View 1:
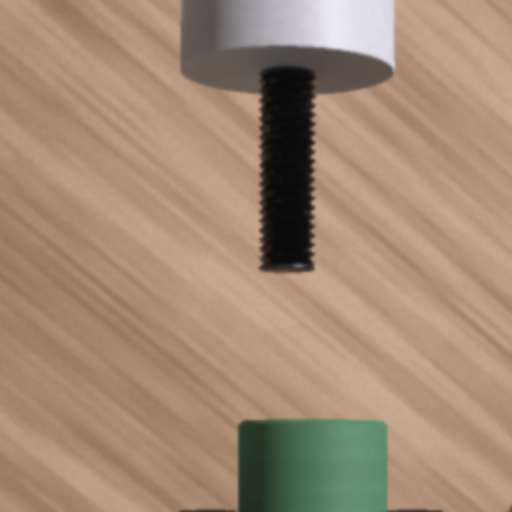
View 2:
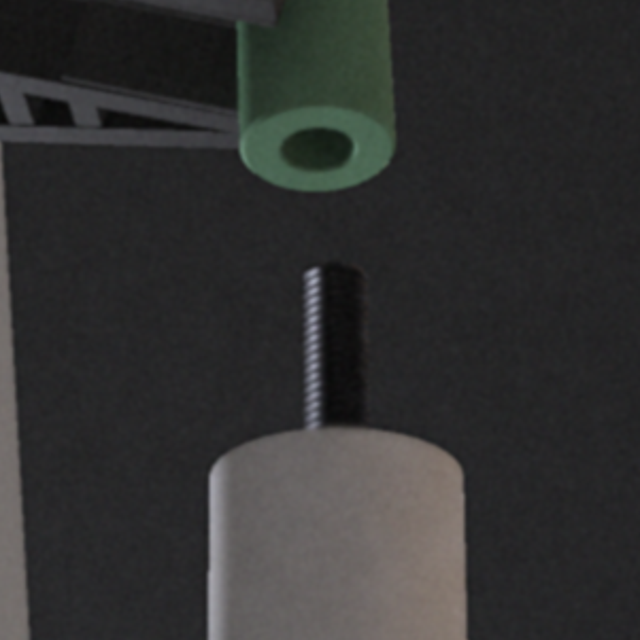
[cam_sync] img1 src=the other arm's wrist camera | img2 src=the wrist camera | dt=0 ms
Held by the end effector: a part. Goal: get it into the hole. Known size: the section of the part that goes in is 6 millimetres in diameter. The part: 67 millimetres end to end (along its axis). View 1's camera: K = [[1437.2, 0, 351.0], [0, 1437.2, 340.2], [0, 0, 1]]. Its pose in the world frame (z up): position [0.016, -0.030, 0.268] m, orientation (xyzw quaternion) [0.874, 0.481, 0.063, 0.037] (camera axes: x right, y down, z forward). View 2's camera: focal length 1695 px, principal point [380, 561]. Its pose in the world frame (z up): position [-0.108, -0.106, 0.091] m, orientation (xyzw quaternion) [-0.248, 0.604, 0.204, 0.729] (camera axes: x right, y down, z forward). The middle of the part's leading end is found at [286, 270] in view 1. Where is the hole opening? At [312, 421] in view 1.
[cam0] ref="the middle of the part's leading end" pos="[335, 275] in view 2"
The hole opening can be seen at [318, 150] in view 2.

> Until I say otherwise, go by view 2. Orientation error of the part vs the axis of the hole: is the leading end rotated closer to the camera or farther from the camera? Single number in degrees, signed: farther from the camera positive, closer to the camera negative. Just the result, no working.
0
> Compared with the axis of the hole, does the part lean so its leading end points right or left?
Right
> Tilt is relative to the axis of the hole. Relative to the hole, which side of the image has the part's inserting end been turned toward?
Right
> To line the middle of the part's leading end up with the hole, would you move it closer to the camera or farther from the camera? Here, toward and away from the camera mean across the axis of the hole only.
Farther
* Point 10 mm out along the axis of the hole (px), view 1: [313, 322]
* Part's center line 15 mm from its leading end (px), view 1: [287, 125]
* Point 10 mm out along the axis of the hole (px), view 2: [321, 240]
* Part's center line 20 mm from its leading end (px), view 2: [336, 475]
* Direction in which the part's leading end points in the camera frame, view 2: [-0.01, -0.94, 0.34]
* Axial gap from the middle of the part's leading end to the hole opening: 1.54 cm
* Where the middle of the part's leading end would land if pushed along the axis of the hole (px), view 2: [329, 133]
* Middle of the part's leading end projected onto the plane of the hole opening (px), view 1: [286, 421]
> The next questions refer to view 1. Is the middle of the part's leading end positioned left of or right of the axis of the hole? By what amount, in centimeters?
0.27 cm left
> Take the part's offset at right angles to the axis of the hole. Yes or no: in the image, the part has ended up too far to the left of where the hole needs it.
Yes
